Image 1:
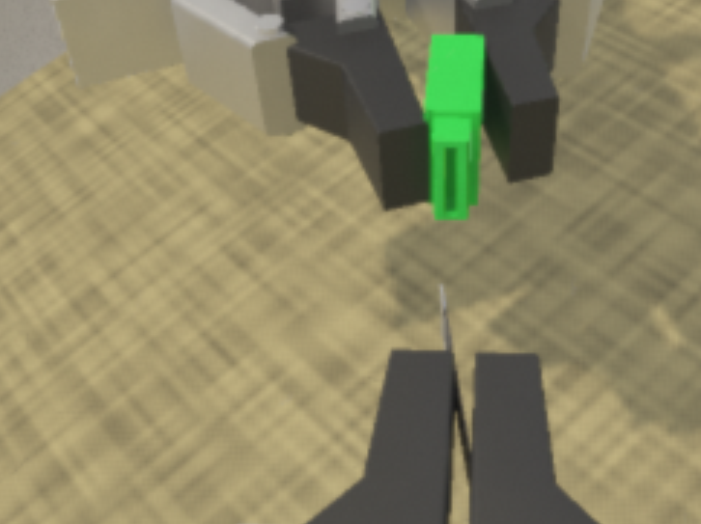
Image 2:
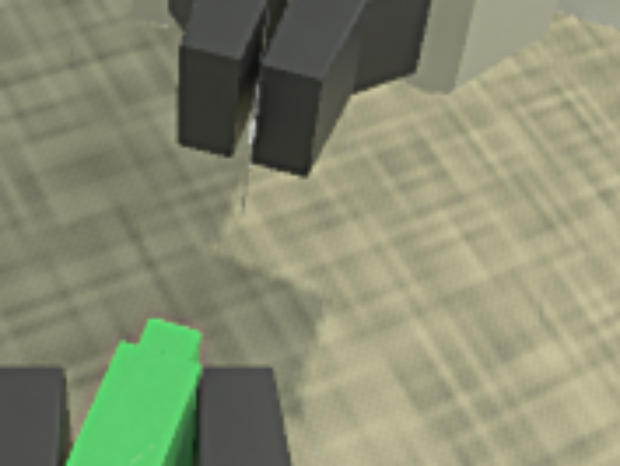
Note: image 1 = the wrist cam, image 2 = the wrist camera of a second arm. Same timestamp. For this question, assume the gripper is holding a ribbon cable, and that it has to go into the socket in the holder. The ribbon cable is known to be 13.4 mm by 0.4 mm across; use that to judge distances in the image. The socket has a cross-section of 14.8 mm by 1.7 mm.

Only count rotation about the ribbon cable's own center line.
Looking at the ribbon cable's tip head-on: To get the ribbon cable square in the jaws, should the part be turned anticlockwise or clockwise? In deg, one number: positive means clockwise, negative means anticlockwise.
-1
